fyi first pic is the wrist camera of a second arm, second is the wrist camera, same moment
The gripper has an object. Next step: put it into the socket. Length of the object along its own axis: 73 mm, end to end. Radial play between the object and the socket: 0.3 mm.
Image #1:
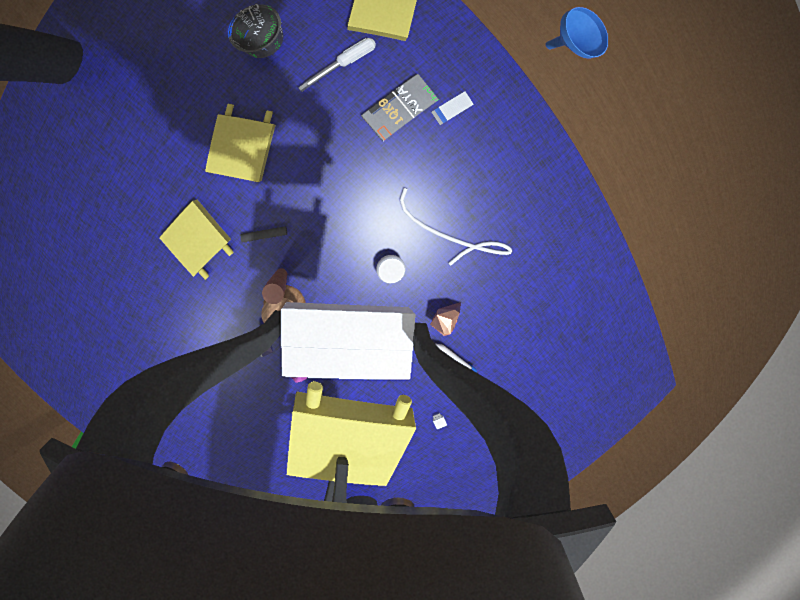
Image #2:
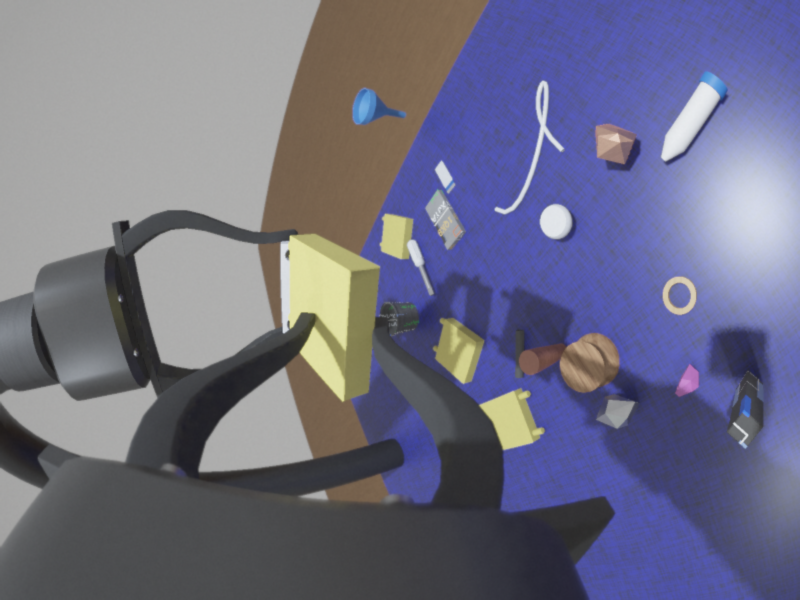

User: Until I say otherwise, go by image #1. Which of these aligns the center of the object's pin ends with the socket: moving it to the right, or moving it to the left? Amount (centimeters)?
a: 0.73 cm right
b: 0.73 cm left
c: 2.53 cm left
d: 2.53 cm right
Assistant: b

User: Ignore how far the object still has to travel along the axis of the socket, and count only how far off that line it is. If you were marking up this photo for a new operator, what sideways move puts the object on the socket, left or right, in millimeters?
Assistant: Left, 7.3 mm

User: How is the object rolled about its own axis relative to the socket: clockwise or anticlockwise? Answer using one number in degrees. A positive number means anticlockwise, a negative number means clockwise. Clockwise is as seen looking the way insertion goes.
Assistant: 1

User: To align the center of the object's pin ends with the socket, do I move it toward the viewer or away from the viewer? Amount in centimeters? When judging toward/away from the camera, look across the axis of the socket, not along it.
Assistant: 0.05 cm toward

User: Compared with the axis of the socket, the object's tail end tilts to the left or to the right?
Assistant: left

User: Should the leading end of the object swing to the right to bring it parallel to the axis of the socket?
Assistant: no

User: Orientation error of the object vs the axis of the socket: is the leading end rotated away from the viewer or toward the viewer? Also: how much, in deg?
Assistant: 19° toward

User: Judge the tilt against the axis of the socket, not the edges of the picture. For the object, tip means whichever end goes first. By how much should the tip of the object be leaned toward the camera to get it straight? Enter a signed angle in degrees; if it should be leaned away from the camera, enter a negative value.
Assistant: -19°
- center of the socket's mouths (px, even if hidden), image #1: (346, 372)
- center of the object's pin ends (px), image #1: (361, 393)
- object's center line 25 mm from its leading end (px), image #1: (351, 425)
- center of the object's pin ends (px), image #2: (292, 281)
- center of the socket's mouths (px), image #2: (292, 290)
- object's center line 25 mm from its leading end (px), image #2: (310, 297)
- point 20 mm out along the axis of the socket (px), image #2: (293, 298)
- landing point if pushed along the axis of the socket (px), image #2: (292, 278)
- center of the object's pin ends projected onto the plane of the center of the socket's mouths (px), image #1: (362, 372)
